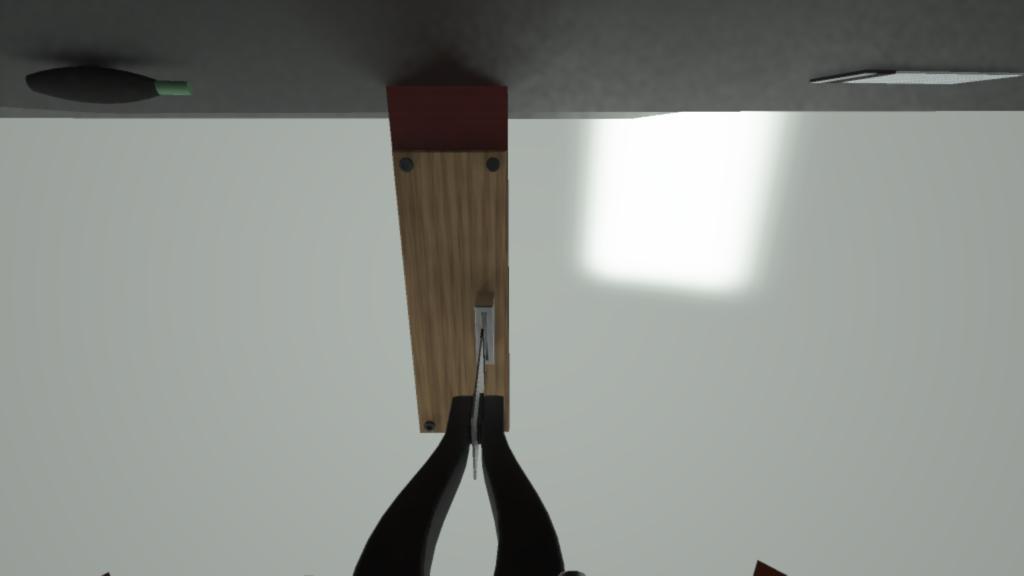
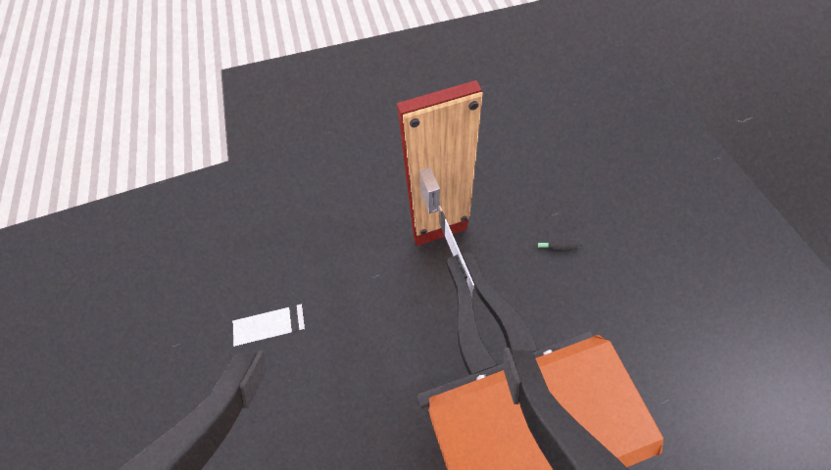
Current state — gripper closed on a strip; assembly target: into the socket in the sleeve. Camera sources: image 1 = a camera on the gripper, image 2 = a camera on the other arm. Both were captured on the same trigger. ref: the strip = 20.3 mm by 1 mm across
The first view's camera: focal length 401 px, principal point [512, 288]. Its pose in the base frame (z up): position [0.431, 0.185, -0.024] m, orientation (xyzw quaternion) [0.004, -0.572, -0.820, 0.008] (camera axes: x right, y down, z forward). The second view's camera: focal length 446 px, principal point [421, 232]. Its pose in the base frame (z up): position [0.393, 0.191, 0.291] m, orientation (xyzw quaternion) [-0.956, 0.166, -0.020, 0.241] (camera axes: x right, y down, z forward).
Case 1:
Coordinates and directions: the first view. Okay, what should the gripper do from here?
It's lined up and straight, so guide it straight in.
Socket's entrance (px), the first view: [484, 336]
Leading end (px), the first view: [483, 347]
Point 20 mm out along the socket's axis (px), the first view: [482, 361]
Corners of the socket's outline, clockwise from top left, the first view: [481, 312], [486, 312], [488, 359], [482, 359]
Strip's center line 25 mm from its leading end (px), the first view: [480, 385]
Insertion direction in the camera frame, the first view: [-0.02, -0.35, 0.94]
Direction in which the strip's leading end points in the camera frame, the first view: [-0.02, -0.35, 0.94]
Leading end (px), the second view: [439, 214]
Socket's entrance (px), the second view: [434, 201]
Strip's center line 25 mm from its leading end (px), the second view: [454, 248]
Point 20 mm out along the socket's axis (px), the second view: [445, 228]
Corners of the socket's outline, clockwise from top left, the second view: [432, 193], [435, 192], [436, 210], [433, 211]
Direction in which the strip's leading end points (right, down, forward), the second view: [-0.33, -0.83, 0.46]
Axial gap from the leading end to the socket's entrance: 9.5 mm
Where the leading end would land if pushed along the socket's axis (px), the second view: [434, 201]
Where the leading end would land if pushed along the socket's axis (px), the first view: [484, 336]
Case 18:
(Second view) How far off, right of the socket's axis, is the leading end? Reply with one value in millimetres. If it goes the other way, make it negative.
-0.1
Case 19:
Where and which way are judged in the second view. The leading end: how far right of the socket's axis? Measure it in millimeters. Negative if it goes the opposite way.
-0.1
